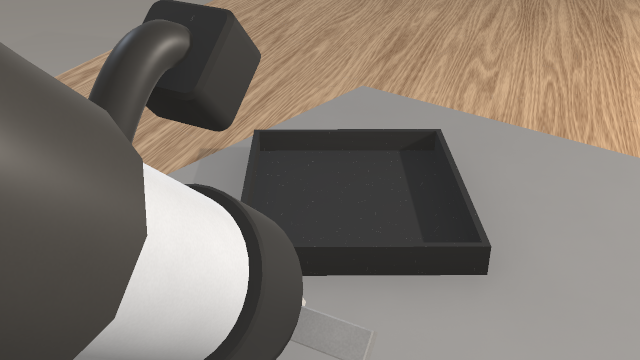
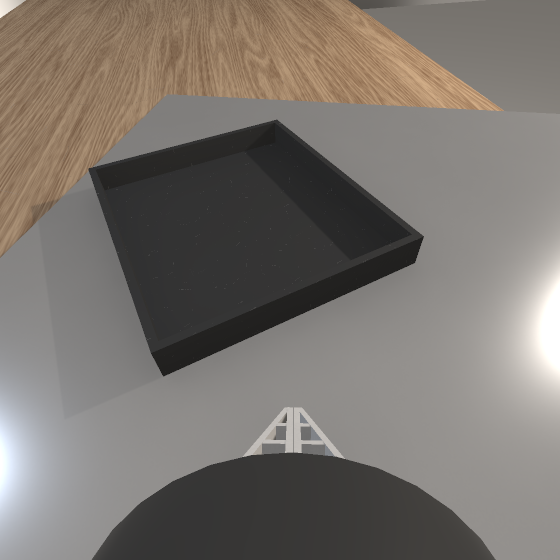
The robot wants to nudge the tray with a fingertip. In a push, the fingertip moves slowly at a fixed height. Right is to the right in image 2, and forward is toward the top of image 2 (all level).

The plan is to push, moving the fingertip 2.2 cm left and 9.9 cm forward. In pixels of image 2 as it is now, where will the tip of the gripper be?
(246, 237)

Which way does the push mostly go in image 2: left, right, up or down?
up

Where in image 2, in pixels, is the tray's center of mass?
(237, 217)

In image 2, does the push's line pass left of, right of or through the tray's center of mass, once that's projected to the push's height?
Through it

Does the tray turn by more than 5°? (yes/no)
no
